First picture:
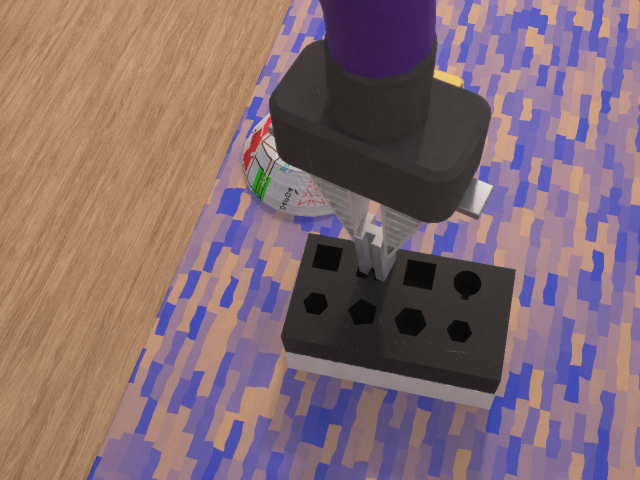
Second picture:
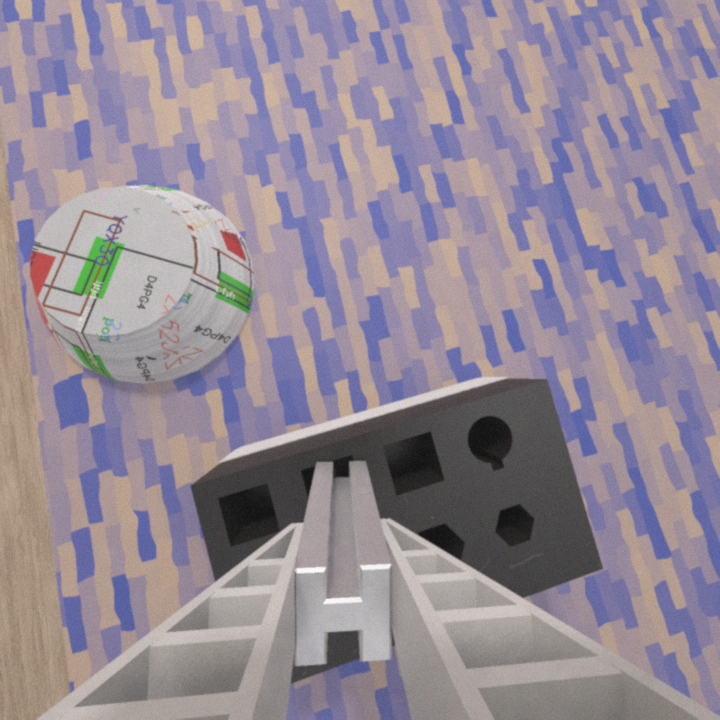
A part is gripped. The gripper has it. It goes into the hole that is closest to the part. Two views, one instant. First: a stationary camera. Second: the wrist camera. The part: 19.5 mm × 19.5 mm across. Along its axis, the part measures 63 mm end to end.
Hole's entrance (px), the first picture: (373, 266)
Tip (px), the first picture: (377, 265)
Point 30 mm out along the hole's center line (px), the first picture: (372, 247)
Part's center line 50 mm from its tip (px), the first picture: (374, 237)
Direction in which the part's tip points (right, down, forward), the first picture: [0.12, 0.41, 0.90]
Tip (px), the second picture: (341, 485)
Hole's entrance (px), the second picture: (333, 488)
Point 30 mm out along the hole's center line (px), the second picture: (333, 523)
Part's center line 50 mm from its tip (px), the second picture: (342, 572)
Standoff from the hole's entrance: 0.9 mm
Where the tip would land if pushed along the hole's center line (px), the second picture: (341, 484)
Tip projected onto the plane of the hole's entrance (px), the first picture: (377, 266)
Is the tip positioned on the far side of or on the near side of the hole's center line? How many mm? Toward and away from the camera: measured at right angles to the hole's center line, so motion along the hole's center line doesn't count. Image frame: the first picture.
Near side, 0.2 mm
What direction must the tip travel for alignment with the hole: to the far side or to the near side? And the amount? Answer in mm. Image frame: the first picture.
Far side, 0.2 mm
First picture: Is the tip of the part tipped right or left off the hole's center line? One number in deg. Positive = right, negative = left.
2.5
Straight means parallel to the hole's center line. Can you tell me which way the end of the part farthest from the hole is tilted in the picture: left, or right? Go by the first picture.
Left
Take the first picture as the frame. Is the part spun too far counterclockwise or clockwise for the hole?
Clockwise
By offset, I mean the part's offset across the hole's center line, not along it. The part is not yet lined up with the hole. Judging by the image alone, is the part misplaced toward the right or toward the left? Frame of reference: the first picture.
Toward the right
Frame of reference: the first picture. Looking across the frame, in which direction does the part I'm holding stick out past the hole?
To the right.
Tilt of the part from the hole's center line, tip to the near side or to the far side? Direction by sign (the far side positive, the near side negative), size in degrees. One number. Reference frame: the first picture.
2.8
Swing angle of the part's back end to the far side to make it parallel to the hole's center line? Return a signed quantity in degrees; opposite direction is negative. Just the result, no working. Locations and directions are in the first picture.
2.8
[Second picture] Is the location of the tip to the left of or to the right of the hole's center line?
Right
